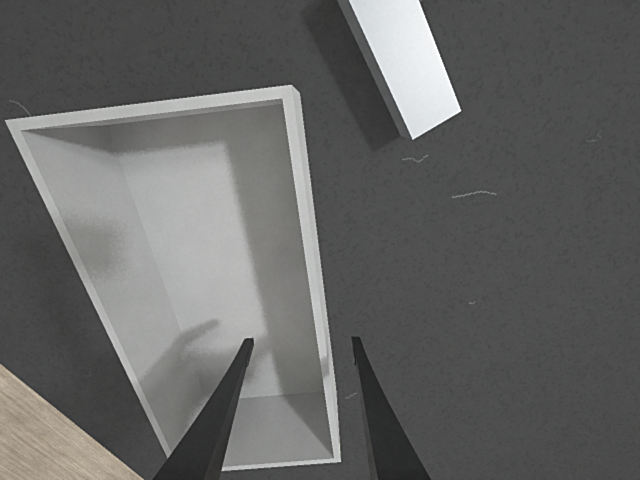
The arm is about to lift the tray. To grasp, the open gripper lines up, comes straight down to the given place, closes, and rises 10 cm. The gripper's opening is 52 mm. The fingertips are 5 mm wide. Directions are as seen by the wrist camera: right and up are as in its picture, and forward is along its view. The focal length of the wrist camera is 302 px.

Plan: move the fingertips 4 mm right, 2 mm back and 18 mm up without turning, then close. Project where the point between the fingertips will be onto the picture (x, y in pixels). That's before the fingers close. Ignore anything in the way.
[310, 307]

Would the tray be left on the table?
No

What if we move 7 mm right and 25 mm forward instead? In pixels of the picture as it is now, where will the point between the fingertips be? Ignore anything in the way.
[316, 326]

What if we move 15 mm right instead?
[330, 340]

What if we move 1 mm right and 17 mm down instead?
[304, 371]

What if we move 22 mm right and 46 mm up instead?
[343, 254]

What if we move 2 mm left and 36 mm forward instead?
[303, 322]
